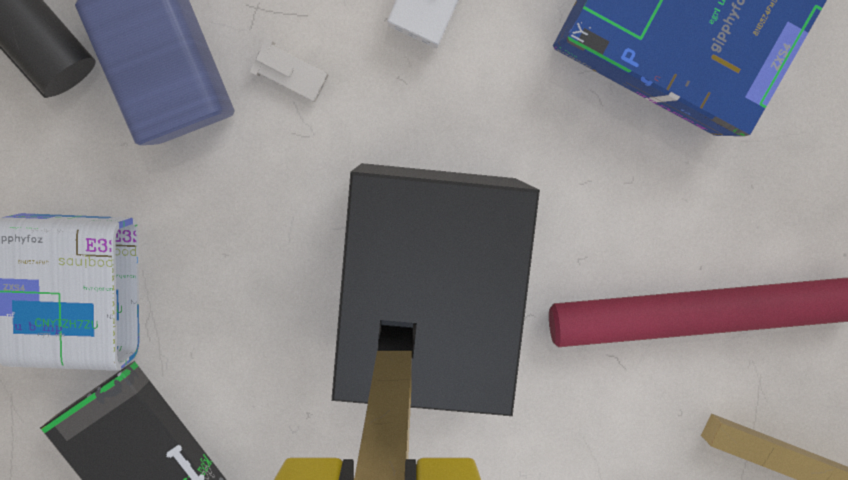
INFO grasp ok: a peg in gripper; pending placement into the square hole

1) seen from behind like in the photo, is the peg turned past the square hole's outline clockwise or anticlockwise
anticlockwise
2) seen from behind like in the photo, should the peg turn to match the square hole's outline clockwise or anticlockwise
clockwise
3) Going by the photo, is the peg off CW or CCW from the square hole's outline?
It's off 6° CCW.
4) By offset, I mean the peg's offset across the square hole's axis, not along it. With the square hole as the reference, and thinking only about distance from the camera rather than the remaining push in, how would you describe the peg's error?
Further from the camera than the target
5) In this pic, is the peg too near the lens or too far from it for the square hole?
Too far
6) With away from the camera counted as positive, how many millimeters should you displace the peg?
-3.4 mm
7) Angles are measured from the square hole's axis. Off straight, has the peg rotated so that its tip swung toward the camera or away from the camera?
Toward the camera
